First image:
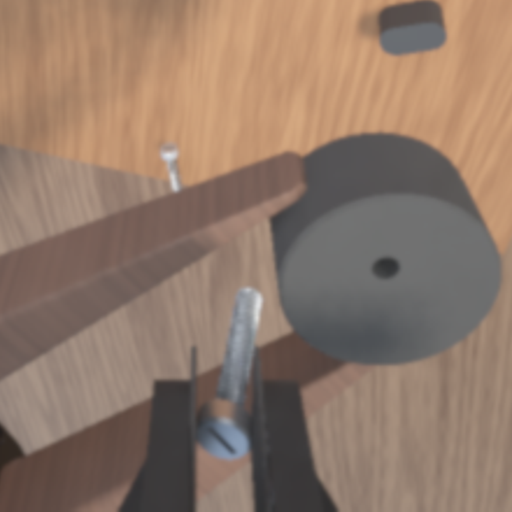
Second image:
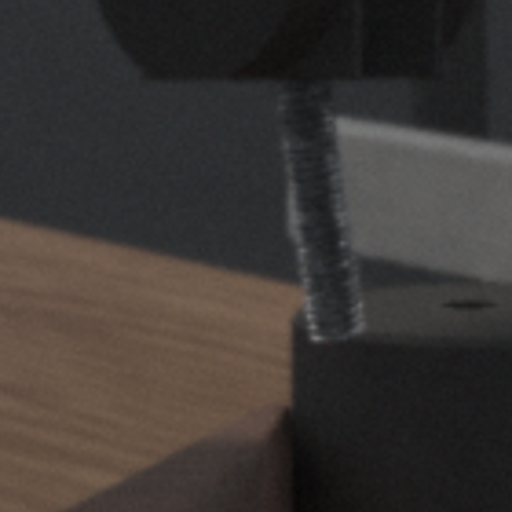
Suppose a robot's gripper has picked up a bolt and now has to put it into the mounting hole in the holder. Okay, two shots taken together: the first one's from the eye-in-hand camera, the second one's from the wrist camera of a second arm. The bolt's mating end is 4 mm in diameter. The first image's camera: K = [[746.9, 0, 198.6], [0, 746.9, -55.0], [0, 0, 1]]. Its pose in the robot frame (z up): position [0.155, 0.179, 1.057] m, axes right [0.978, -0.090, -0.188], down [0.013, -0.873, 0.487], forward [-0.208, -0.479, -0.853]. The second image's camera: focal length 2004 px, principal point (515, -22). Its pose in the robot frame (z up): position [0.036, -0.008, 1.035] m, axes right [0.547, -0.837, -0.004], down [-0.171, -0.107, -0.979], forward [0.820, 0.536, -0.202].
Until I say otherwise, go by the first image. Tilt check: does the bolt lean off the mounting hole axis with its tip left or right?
Right
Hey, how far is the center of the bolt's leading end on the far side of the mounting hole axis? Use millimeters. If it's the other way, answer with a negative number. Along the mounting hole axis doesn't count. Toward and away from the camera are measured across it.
1
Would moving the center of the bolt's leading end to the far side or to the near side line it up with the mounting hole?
Near side
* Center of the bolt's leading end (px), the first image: (249, 296)
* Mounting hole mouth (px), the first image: (385, 268)
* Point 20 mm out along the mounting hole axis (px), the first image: (421, 386)
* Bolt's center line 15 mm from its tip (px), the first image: (232, 383)
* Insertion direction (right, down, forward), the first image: [0.00, -0.36, 0.93]
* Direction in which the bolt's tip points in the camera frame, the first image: [0.21, -0.37, 0.90]
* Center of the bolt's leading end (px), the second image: (337, 333)
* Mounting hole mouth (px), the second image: (469, 305)
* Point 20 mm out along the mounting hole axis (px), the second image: (468, 52)
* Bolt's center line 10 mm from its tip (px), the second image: (318, 194)
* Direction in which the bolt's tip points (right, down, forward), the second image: [0.12, 0.98, 0.15]
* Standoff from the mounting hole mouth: 1 mm
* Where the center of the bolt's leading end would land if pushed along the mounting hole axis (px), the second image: (337, 341)
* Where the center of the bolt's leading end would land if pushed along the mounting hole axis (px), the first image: (249, 293)
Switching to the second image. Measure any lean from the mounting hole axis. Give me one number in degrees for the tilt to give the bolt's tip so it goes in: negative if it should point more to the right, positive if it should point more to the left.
+7.1°
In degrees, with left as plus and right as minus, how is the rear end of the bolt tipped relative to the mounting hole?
+7.1°
